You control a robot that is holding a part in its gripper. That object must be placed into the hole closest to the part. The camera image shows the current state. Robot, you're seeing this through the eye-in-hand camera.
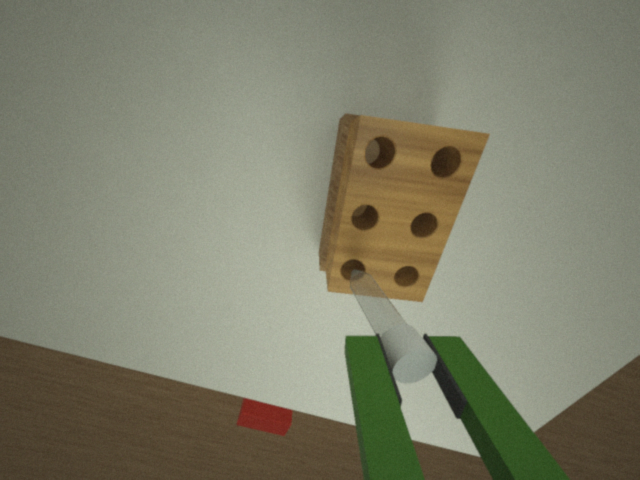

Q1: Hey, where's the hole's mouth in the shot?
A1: [352, 270]
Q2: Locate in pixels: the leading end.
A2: [354, 271]
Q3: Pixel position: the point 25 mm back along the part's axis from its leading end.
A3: [368, 294]
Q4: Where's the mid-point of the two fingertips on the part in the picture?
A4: [399, 341]
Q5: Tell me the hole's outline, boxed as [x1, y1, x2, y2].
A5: [340, 259, 365, 281]
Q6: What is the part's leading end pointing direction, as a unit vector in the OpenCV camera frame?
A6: [-0.15, -0.38, 0.91]
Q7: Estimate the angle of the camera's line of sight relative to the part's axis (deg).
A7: 36
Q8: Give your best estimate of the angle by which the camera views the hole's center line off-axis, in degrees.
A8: 32
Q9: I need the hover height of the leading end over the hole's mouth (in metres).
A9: 0.0004
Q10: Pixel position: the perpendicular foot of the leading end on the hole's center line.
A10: [352, 271]
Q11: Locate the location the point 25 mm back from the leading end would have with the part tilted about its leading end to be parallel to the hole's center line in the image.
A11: [361, 294]
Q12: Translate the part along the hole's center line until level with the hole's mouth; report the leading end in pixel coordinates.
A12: [354, 271]
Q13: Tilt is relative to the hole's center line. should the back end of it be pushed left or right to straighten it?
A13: left
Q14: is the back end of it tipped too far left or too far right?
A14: right
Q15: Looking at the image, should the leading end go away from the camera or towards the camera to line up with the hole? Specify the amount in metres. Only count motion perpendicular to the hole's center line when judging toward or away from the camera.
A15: 0.0010 m towards
